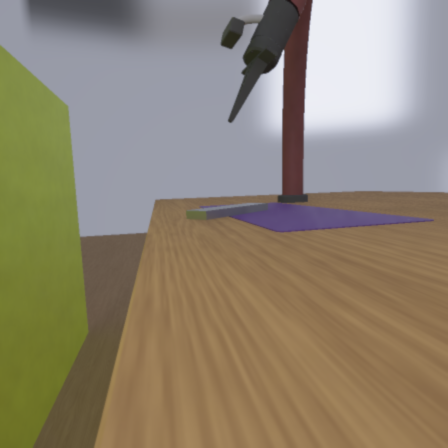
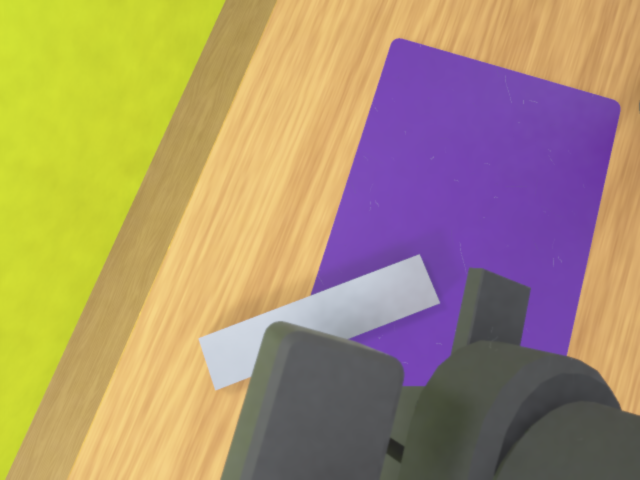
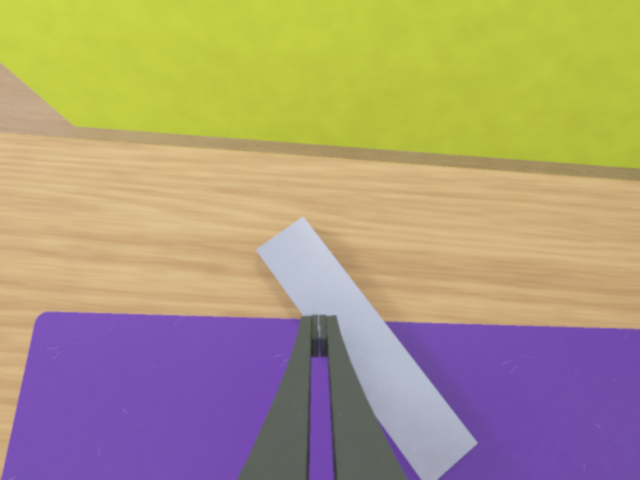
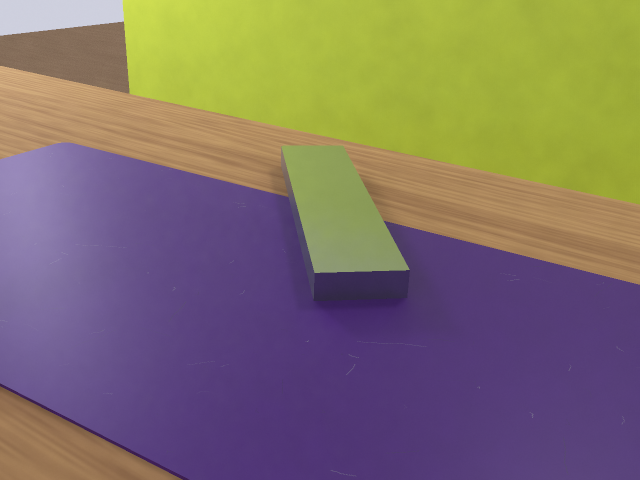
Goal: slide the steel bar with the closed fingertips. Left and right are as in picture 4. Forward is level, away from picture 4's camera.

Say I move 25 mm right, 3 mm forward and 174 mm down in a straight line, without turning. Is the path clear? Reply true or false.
false
